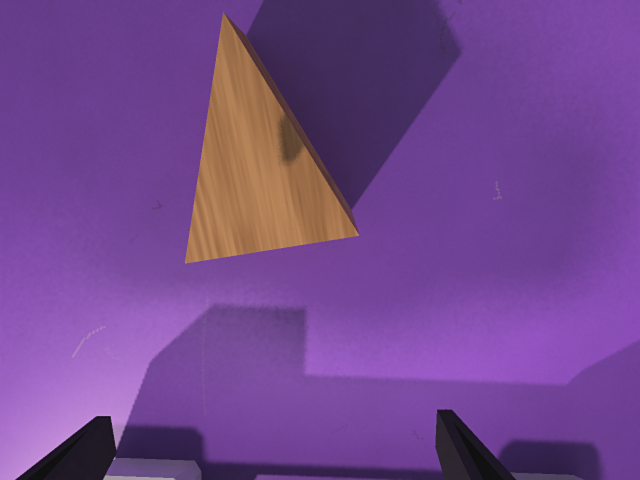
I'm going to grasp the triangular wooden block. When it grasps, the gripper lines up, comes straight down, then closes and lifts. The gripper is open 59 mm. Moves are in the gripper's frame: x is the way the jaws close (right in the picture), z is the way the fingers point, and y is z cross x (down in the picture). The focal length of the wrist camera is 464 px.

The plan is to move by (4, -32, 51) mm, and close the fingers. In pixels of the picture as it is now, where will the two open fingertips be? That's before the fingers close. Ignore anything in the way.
(192, 209) and (410, 204)

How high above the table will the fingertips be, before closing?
13 mm

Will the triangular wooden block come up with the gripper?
Yes

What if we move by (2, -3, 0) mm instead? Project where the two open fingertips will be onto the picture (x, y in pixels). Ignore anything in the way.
(119, 418) and (445, 412)

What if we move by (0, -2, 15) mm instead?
(143, 377) and (419, 372)

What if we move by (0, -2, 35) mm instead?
(171, 337) and (403, 332)

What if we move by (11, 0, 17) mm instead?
(197, 381) and (467, 375)

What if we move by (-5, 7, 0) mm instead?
(90, 466) and (405, 460)
